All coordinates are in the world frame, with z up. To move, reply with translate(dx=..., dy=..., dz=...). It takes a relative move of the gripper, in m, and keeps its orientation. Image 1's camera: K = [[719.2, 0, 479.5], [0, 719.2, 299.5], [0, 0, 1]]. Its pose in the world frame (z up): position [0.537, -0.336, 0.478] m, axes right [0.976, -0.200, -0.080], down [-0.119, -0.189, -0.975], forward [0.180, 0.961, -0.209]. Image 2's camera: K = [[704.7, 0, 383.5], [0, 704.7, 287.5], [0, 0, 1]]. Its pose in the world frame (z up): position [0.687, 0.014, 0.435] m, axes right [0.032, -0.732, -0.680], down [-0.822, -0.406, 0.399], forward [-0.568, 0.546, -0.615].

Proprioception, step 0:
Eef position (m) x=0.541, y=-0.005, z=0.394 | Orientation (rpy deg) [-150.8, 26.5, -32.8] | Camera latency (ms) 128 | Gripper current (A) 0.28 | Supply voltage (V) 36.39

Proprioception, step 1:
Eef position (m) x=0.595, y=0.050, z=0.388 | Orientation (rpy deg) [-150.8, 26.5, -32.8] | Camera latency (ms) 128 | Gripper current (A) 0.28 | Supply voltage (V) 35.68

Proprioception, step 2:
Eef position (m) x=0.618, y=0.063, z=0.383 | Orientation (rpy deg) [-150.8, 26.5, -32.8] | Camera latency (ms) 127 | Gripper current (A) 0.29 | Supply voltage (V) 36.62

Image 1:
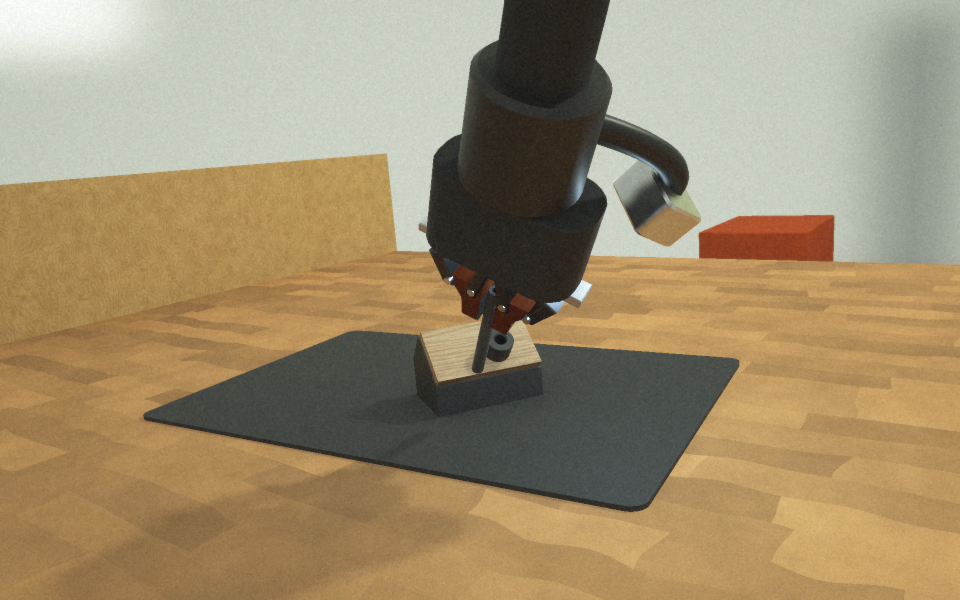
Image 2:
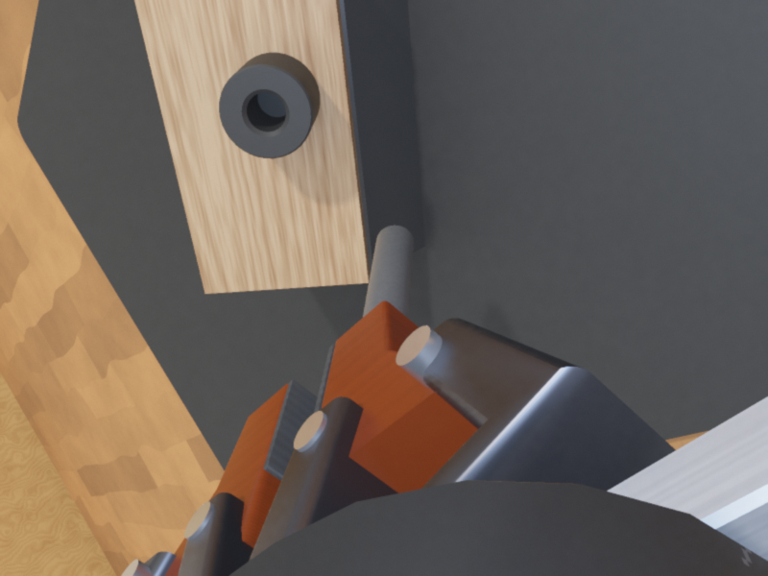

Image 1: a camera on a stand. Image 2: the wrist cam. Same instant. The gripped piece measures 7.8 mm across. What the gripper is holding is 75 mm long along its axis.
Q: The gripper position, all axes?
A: x=0.618, y=0.063, z=0.383
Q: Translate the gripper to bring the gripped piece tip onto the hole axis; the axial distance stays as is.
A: translate(dx=0.023, dy=0.022, dz=0.016)
